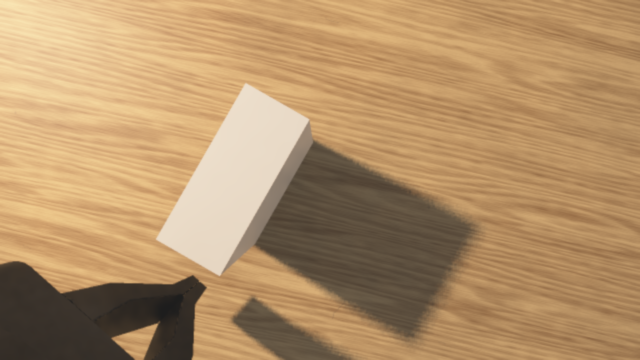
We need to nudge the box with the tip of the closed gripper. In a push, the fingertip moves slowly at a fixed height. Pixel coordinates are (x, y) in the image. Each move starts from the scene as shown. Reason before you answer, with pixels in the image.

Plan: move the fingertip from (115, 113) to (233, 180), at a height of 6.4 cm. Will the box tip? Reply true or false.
Center of mass: (251, 180)
The push is 6.4 cm up, and the edge of the base is 1.4 cm past the center of mass.
Tipping takes table friction over about 0.2, and most tables have more.
Answer: true

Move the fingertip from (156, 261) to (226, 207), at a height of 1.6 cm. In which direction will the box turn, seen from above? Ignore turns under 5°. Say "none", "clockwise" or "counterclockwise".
Center of mass: (251, 180)
Looking along the push, its line passes 0.1 cm right of the center of mass.
That leaves almost no lever to turn it.
Answer: none
